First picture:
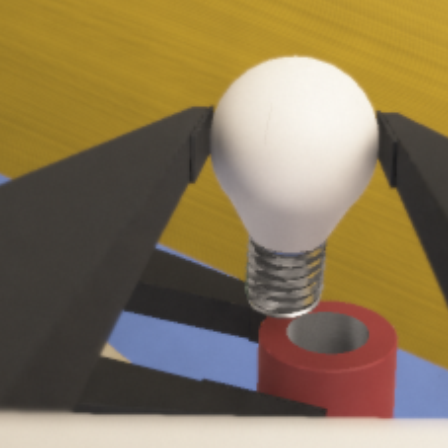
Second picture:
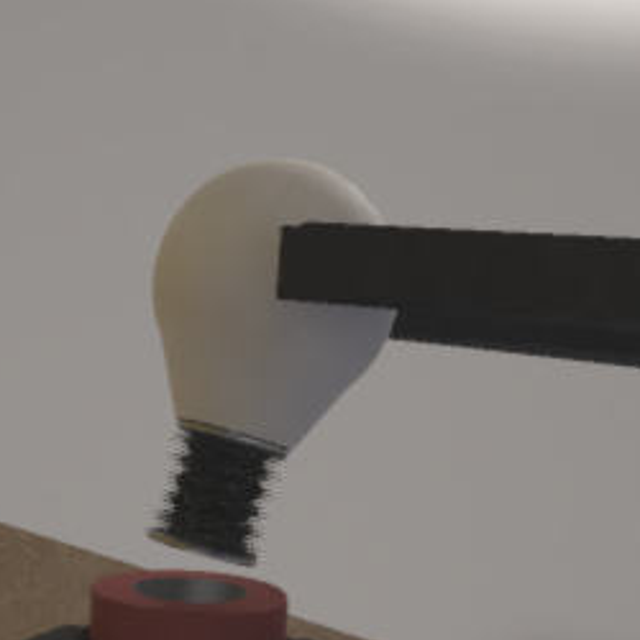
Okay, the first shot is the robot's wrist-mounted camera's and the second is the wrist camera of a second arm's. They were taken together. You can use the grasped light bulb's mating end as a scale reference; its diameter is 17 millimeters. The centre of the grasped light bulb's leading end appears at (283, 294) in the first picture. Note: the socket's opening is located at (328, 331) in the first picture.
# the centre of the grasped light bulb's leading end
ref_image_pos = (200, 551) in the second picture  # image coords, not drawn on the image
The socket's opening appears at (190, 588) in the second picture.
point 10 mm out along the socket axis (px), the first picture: (329, 287)
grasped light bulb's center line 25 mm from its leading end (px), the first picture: (290, 194)
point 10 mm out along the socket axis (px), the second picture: (193, 524)
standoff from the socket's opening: 7.7 mm
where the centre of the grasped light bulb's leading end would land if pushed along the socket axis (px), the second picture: (198, 604)
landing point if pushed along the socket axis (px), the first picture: (282, 327)
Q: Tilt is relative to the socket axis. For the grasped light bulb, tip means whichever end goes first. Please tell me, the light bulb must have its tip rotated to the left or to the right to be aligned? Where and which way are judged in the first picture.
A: To the right.
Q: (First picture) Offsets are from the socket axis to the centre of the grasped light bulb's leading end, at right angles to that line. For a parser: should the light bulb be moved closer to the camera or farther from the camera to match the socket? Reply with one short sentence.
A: It should be moved closer to the camera.
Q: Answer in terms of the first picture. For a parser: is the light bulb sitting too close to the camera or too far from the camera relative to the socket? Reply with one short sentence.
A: It is too far from the camera.
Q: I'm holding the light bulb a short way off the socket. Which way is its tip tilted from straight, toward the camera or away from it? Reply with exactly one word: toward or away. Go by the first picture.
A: away
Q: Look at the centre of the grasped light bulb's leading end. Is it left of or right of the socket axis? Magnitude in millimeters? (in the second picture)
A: 1.3 mm right
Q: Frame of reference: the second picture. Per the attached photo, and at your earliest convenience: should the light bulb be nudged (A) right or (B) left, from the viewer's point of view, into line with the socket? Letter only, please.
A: B
